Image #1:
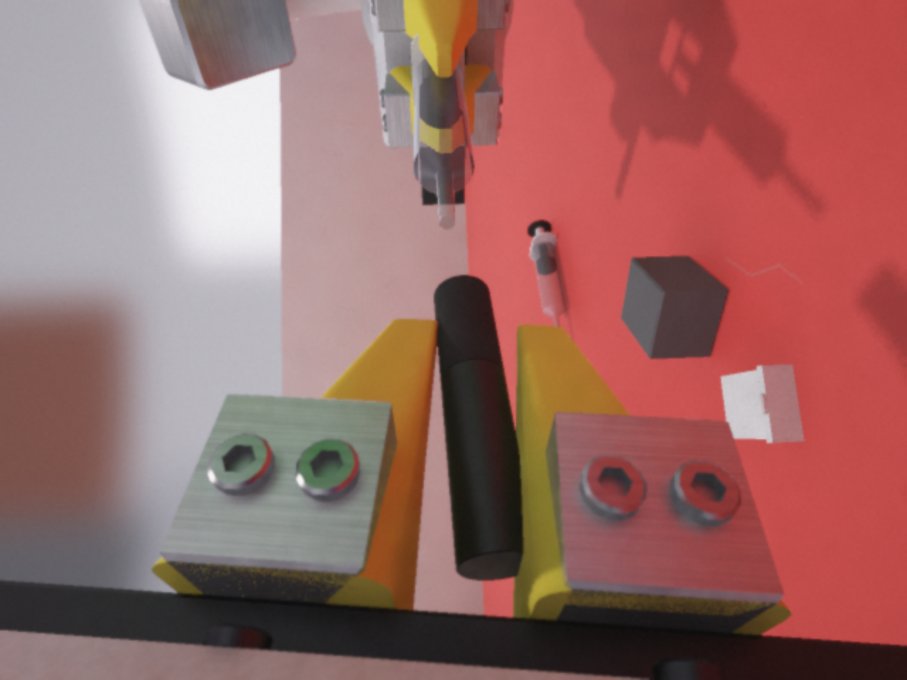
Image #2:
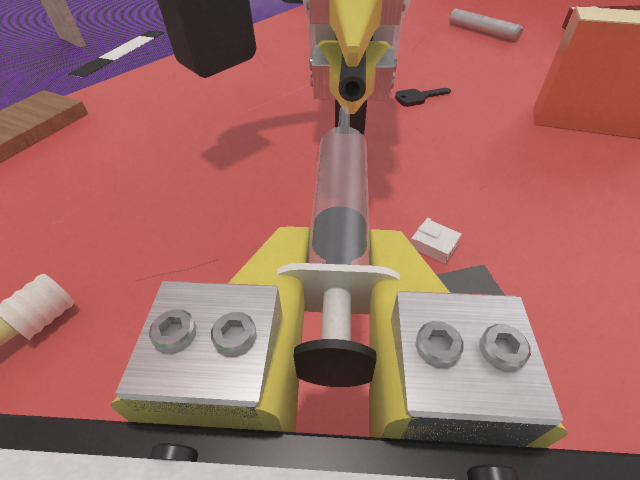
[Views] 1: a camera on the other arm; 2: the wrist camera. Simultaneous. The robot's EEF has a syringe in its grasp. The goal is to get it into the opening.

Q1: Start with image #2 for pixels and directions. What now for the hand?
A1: Tilt the syringe's tail end 2 degrees to the near side, pivoting on its leading end. Move the syringe 2.1 mm right and 1.1 mm to the far side. Then slide it straight in.

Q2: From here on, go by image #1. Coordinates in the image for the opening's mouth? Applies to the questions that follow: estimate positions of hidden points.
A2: (461, 294)

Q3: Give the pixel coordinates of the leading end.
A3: (447, 223)

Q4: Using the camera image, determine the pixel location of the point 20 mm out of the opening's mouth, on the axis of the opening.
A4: (452, 223)

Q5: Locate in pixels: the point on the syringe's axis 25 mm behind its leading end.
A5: (443, 156)

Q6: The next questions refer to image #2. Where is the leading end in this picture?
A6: (344, 110)

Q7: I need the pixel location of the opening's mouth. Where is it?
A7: (352, 89)

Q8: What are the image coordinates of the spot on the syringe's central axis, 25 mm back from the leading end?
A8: (342, 157)

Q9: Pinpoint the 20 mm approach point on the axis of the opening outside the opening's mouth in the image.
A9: (350, 117)

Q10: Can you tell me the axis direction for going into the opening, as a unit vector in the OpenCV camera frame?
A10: [0.08, -0.72, 0.69]

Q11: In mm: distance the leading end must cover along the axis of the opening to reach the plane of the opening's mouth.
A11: 17.5 mm

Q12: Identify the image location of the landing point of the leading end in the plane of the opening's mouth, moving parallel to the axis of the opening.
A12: (346, 85)

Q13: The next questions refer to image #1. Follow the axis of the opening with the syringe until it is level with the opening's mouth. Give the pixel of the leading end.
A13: (455, 286)
